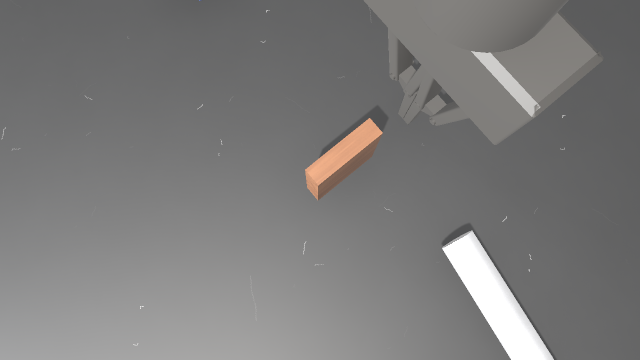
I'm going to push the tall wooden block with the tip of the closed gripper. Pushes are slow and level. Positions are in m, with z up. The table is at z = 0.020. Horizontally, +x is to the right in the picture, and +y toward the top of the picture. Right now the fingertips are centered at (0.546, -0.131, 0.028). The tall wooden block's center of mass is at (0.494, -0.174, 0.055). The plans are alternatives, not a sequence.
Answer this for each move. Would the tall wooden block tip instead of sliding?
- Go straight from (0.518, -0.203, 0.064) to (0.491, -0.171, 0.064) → Yes.
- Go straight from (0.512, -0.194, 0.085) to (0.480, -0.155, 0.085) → Yes.
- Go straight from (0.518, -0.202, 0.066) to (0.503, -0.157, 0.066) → Yes.
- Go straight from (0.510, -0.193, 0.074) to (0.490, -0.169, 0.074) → Yes.
